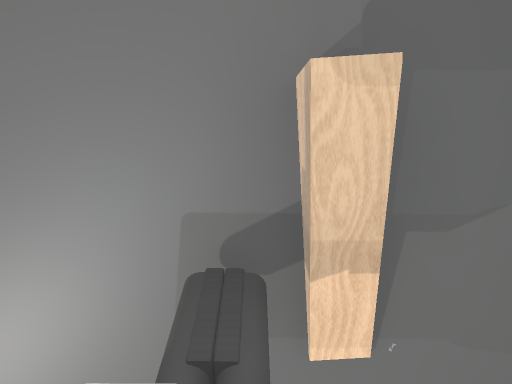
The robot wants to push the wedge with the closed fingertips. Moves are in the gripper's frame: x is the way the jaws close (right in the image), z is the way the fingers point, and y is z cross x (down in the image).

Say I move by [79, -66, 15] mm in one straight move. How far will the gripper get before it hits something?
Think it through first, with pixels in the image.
Path of the gripper's tip: [225, 286] to [475, 85]
Height above the table: 12 mm to 12 mm
After 19 mm, a finger hits the wedge at [309, 252].
Answer: About 19 mm
